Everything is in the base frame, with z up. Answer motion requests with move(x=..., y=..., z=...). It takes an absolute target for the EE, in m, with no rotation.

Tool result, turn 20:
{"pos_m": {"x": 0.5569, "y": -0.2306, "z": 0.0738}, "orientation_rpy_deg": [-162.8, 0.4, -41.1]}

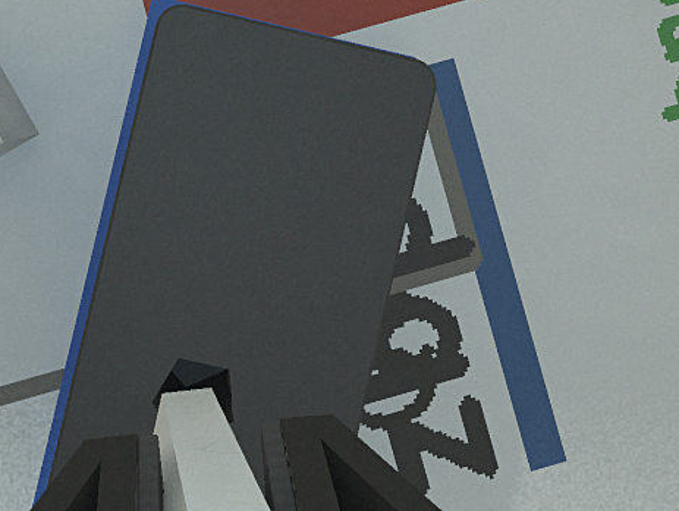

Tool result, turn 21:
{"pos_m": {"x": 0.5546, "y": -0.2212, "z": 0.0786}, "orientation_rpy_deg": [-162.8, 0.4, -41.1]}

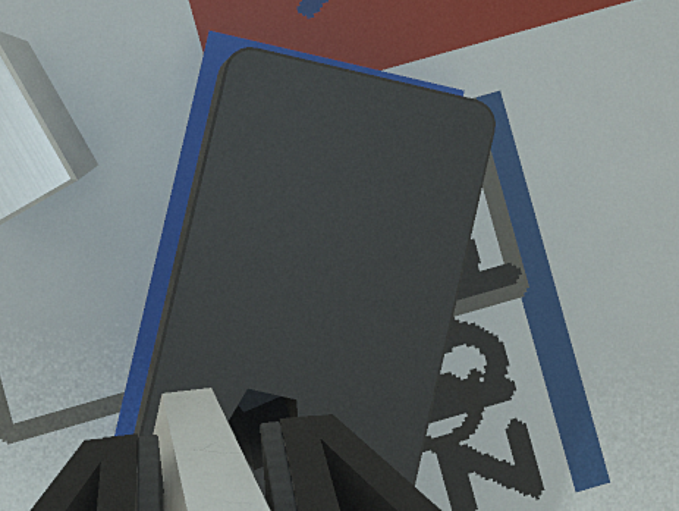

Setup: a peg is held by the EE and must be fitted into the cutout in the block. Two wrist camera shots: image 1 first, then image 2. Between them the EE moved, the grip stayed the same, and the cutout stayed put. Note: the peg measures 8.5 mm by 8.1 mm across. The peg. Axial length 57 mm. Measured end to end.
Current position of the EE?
{"x": 0.5546, "y": -0.2212, "z": 0.0786}
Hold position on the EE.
move(x=0.5546, y=-0.2212, z=0.0786)
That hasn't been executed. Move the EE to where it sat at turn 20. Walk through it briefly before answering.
Now at {"x": 0.5546, "y": -0.2212, "z": 0.0786}
Move by {"x": 0.0023, "y": -0.0094, "z": -0.0048}
x: 0.5546 + 0.0023 = 0.5569
y: -0.2212 - 0.0094 = -0.2306
z: 0.0786 - 0.0048 = 0.0738
Final answer: move(x=0.5569, y=-0.2306, z=0.0738)
